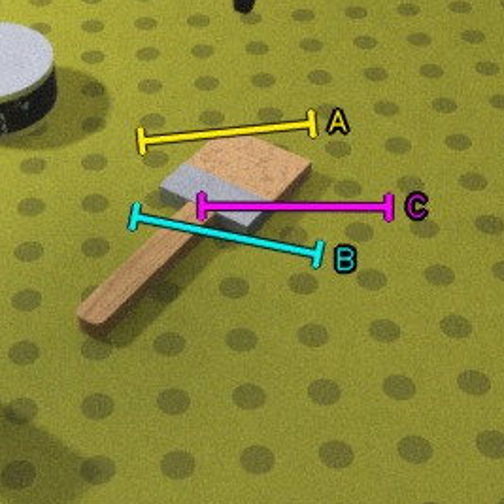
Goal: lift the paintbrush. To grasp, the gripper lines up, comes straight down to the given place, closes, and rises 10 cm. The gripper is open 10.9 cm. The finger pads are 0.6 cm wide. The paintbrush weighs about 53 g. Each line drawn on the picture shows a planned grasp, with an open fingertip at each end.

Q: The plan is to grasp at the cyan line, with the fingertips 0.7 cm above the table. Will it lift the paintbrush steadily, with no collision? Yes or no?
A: Yes
